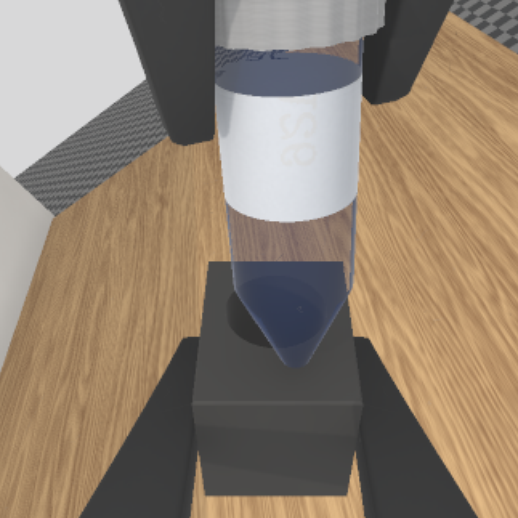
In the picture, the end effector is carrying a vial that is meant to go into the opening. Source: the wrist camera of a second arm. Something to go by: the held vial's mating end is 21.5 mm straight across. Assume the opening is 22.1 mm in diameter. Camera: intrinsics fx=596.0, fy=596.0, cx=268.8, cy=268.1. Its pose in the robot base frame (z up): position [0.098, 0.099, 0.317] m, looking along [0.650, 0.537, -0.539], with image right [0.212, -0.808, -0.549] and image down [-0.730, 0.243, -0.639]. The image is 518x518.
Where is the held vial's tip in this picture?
x=295, y=358
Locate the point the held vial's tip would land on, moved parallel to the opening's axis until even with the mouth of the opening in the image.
x=295, y=363
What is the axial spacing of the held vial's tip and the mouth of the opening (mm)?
1.6
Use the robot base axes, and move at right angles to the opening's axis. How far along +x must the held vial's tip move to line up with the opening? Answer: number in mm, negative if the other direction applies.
13.8
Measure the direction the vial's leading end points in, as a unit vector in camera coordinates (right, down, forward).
[0.05, 0.82, 0.56]
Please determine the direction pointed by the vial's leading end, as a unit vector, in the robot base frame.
[-0.23, 0.46, -0.86]
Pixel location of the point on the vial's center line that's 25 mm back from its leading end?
x=292, y=252
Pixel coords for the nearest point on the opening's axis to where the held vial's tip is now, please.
x=276, y=304
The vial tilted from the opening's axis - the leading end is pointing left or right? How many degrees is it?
3 degrees right
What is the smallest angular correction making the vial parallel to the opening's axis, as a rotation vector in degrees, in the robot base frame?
[4, -5, -4]
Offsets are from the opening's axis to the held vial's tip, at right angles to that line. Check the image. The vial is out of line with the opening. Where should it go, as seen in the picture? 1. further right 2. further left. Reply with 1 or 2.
2
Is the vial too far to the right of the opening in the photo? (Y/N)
Y
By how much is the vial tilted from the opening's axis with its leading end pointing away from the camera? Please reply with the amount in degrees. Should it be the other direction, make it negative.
-7
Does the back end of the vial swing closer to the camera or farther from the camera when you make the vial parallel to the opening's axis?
Closer
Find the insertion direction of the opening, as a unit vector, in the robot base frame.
[-0.11, 0.54, -0.84]
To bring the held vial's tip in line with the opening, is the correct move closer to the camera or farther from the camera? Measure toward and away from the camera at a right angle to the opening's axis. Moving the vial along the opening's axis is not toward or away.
Farther
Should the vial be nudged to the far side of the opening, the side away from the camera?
Yes
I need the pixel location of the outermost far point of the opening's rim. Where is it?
x=277, y=275
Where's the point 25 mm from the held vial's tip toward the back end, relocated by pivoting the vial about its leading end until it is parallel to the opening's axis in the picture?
x=300, y=263
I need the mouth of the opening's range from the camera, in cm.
13.1 cm
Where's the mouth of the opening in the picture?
x=275, y=309
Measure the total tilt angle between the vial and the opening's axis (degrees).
8
